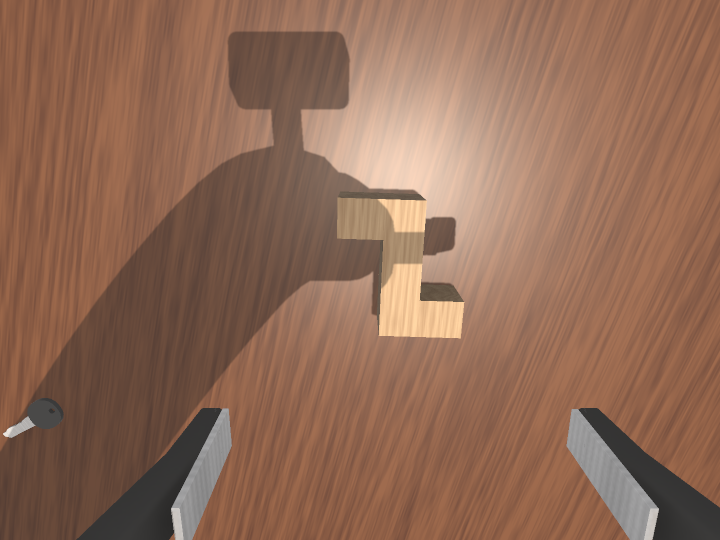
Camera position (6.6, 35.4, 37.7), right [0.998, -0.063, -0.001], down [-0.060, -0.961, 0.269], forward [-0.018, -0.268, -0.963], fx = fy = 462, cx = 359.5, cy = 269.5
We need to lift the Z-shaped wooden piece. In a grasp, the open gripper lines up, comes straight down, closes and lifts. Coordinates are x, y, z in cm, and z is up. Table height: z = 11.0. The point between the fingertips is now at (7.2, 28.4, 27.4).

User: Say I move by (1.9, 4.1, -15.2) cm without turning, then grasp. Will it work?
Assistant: No.
